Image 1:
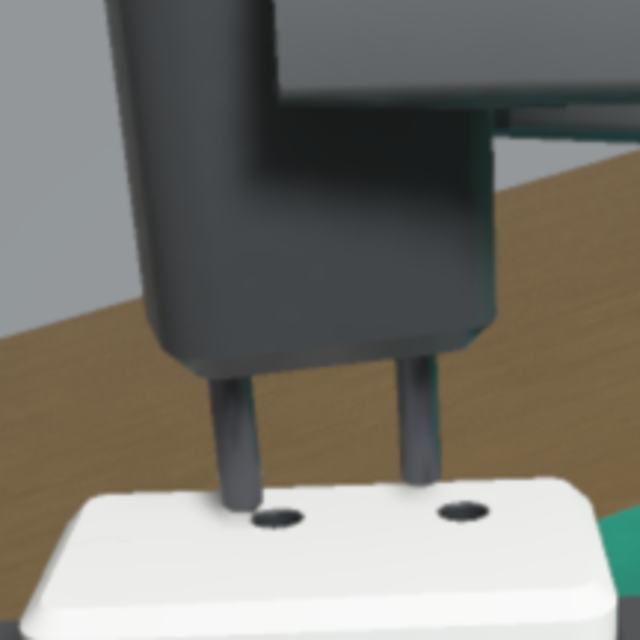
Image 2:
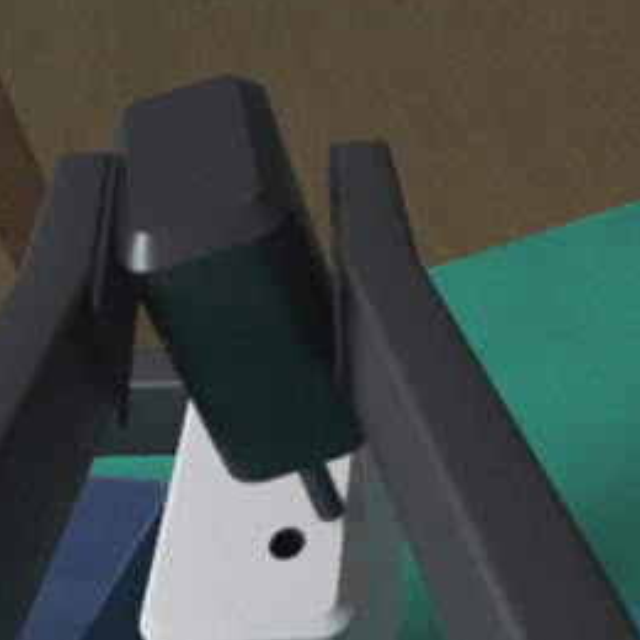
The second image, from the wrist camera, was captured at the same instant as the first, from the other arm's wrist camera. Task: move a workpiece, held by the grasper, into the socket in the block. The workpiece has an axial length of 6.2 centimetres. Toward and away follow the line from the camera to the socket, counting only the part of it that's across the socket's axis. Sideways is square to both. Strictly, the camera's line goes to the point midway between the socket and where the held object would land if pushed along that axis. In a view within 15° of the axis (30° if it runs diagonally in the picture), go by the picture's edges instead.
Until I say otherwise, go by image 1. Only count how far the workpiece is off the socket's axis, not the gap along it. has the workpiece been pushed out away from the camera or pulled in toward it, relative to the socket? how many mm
pushed out away from the camera, 4.0 mm
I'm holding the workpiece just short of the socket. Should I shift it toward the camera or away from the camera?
I should shift it toward the camera.
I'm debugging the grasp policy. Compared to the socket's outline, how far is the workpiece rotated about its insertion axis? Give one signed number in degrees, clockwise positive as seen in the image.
-15.7°
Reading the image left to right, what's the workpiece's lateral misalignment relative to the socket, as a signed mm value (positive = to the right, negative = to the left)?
-3.6 mm
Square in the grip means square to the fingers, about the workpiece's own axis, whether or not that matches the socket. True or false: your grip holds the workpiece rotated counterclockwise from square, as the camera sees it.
True
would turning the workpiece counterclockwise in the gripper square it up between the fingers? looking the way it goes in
no
